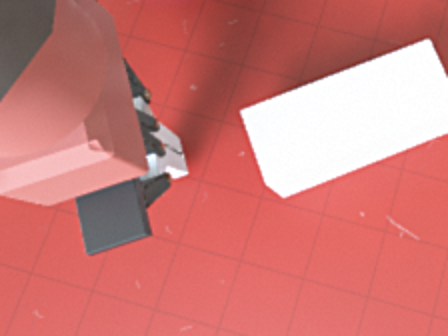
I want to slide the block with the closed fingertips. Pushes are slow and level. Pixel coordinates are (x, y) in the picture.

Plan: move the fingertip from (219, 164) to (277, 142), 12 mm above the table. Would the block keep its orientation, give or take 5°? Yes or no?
Yes
